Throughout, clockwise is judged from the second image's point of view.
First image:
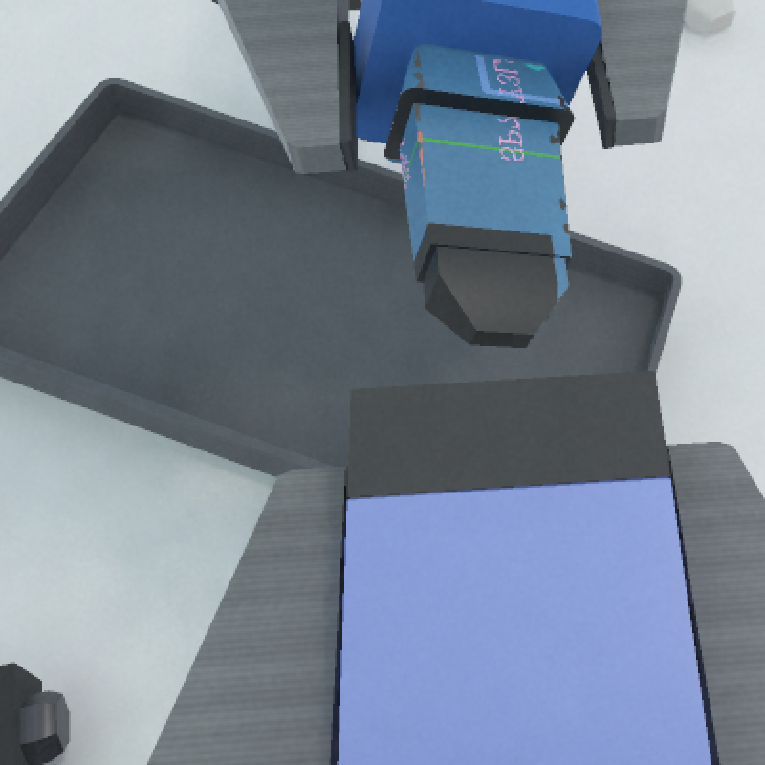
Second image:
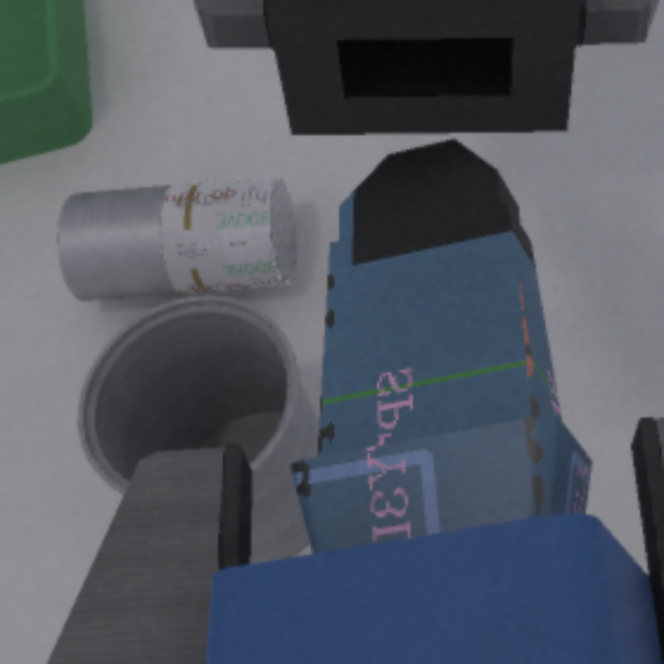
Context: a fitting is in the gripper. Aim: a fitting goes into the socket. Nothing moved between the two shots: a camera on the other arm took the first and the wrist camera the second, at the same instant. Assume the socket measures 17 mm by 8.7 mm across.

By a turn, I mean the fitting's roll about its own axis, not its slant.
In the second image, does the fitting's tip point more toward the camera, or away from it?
Away
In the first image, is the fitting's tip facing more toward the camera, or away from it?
Toward
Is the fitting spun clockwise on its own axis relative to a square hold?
No
